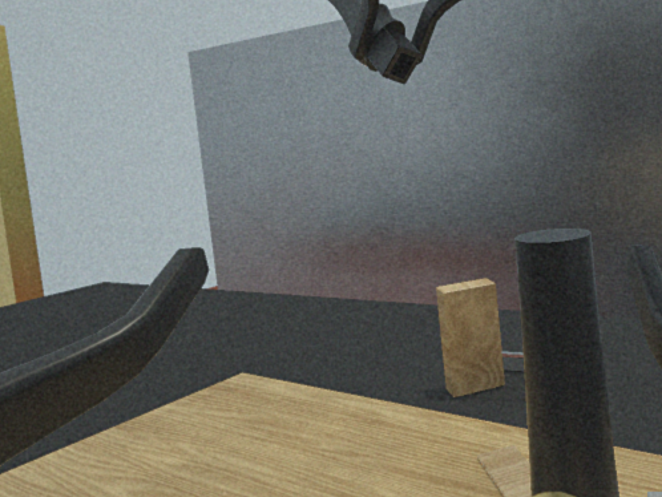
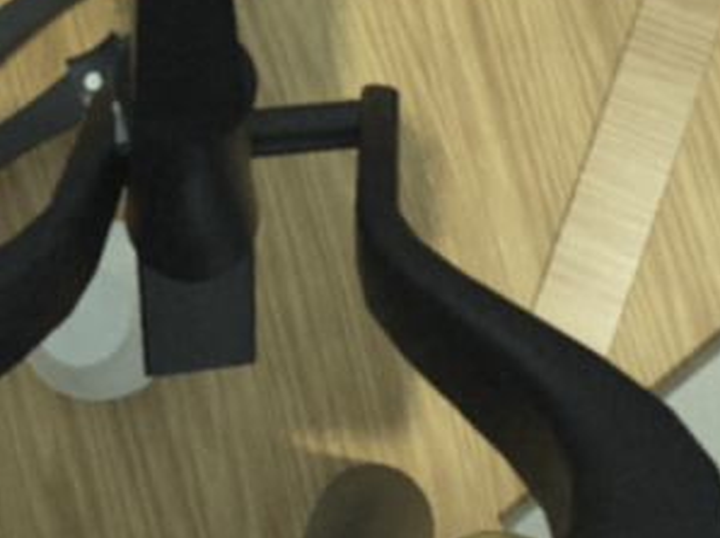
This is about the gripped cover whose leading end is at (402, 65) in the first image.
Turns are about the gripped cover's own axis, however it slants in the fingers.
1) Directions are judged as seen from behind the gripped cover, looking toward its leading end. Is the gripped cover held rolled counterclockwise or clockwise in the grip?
Counterclockwise
